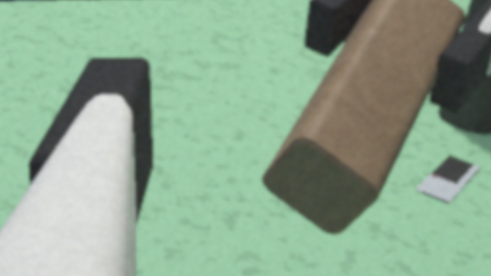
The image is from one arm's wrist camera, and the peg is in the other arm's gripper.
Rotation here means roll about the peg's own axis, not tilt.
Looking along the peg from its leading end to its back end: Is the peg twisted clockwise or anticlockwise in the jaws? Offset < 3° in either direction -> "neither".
Clockwise
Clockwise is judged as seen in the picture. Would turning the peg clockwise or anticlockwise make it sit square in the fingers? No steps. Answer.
Anticlockwise
